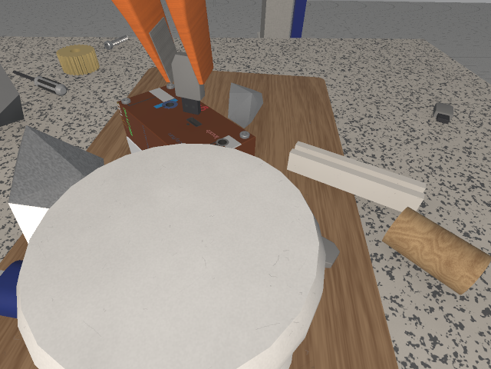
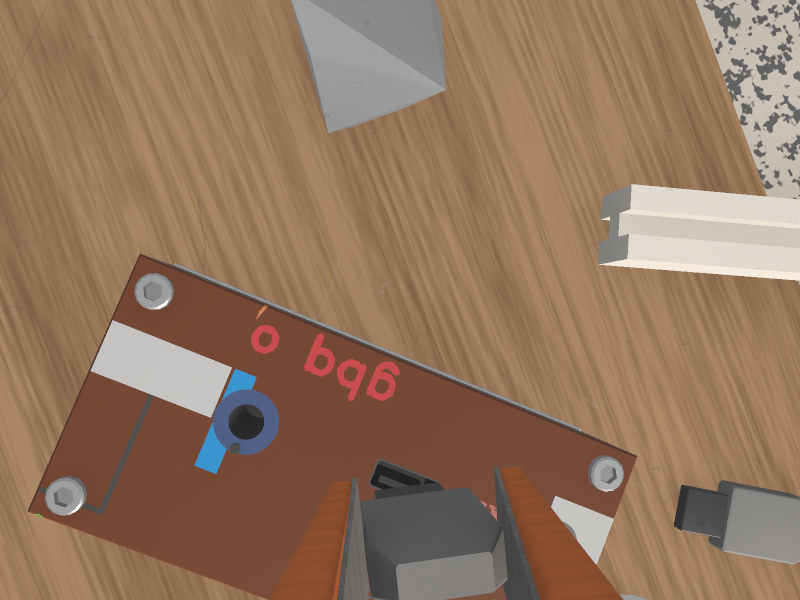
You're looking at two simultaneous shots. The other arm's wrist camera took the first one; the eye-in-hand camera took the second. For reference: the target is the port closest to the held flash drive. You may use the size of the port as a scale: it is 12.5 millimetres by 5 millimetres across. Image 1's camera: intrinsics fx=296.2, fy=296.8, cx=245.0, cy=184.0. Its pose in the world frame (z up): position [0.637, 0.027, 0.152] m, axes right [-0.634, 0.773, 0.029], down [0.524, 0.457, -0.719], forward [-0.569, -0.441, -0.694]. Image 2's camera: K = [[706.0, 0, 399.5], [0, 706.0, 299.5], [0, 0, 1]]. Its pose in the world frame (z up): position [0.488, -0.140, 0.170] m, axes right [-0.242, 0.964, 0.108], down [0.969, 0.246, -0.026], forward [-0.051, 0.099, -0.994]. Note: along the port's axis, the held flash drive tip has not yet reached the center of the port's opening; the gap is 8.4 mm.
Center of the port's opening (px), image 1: [194, 121]
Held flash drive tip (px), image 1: [192, 112]
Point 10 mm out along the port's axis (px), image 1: [192, 109]
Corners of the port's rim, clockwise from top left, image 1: [186, 119], [191, 117], [202, 124], [196, 126]
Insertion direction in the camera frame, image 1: [-0.03, 0.72, 0.69]
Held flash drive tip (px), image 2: [408, 498]
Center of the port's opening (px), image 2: [404, 483]
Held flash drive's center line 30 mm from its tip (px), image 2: [434, 553]
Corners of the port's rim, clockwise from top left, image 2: [379, 459], [438, 483], [429, 507], [369, 484]
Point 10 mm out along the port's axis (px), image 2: [410, 496]
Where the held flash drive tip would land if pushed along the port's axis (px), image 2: [402, 487]
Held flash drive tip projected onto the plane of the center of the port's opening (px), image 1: [193, 122]

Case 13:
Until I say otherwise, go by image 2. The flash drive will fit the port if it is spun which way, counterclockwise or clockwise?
clockwise

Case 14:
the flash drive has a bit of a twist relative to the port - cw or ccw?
ccw

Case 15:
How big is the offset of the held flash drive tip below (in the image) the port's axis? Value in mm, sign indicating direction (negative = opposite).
0.7

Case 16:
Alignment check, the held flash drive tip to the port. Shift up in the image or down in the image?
Up
